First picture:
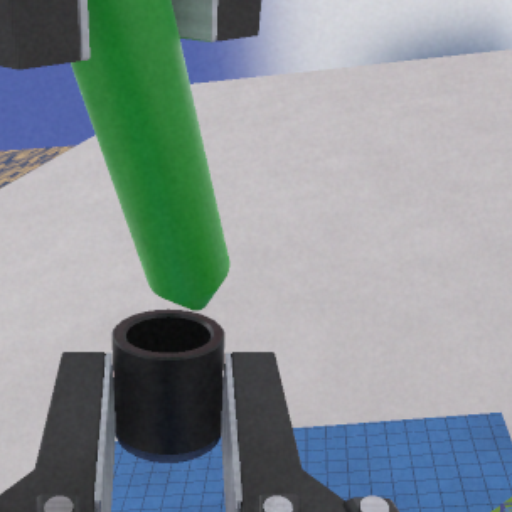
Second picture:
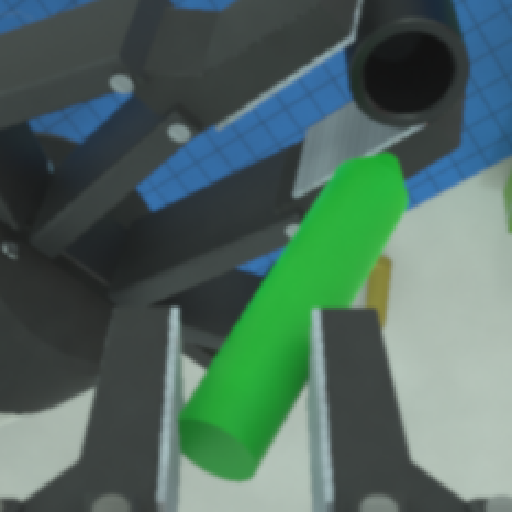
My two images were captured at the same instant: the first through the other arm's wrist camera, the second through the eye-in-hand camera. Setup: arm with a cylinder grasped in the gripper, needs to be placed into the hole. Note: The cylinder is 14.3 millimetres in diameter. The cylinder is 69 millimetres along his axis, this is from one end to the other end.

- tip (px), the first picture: (197, 302)
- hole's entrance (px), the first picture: (168, 332)
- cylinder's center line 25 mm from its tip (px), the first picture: (166, 195)
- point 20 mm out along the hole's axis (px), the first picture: (168, 232)
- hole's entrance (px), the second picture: (409, 76)
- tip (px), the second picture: (388, 161)
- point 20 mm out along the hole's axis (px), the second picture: (421, 138)
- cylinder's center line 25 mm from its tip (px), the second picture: (332, 252)
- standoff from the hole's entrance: 10.8 mm
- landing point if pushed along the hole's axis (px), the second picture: (383, 128)
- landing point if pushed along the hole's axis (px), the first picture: (196, 356)
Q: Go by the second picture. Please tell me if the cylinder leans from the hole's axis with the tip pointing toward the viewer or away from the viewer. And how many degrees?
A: 1 degree toward
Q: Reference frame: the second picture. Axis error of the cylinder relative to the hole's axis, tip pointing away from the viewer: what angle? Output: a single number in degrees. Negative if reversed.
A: -1
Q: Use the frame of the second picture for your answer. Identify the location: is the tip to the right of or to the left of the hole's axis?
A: left
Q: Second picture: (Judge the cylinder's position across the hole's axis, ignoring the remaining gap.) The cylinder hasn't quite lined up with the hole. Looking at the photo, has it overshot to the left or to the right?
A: It has overshot to the left.
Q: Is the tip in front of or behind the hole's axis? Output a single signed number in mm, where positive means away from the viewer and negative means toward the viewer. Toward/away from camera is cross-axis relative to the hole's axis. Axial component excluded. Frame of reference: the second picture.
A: 9.5
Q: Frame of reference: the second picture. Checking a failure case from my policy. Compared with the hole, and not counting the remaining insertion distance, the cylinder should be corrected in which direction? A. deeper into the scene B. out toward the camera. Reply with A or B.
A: B
